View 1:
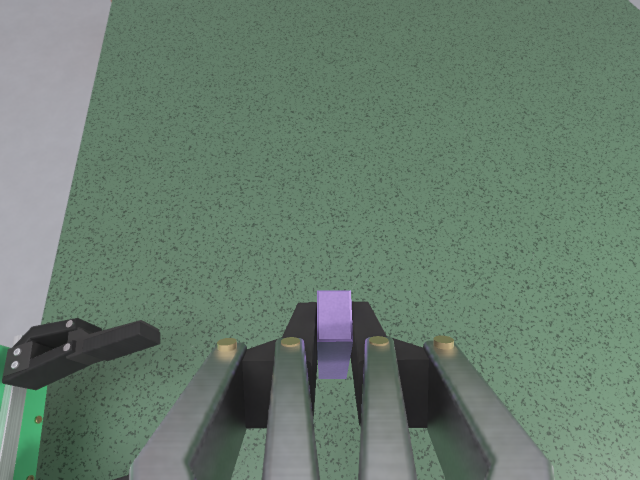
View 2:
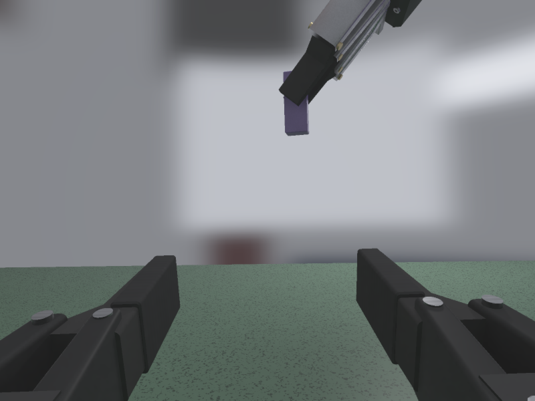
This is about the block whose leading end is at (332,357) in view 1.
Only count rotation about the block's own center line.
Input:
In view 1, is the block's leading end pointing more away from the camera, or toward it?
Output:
Away
